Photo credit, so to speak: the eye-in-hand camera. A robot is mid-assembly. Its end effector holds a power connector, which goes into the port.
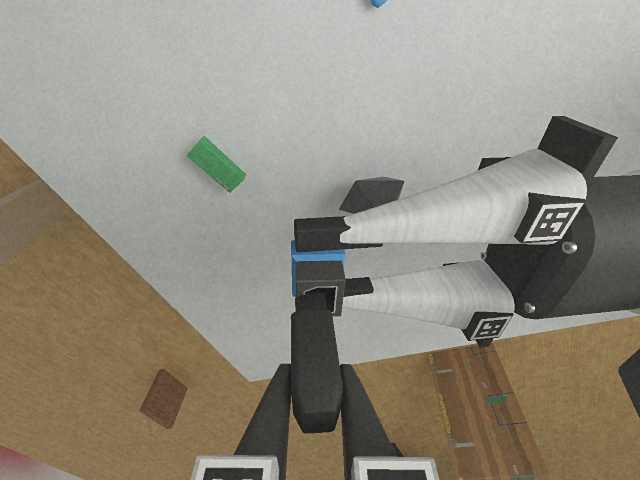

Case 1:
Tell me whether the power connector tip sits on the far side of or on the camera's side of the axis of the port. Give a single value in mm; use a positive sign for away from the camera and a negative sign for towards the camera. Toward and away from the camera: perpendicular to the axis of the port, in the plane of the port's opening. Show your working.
Tip at (310, 305), port at (319, 300)
Gap along the axis ≈ 0.6 mm
Pushed straight in, it lands at (310, 304)
Its miss has a component of 3.3 px away from the camera
Scale that way ≈ 1.8 px/mm
Offset = 3.3 / 1.8 = 1.8 mm
=> 1.8
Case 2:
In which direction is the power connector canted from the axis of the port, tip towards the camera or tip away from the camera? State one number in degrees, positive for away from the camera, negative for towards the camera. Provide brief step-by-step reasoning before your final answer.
If it were straight, the power connector would be seen about 49° from end-on
It's seen about 47° from end-on
Its rear end leans 49 - 47 = 2° towards the camera, so its tip points away from the camera
=> 2
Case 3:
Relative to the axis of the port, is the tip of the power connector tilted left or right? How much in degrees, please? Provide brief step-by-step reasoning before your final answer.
Tip at (310, 305)
30 mm back along its center line: (315, 380)
If it were straight, that would be at (315, 382)
The difference has a component of 0.5 px right
At about 3.35 px/mm, that's 0.5 / 3.35 = 0.1 mm
Its rear end leans asin(0.1 / 30) = 0° that way
=> 0°
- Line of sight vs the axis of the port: 48°
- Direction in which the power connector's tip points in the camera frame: [-0.07, -0.58, 0.81]
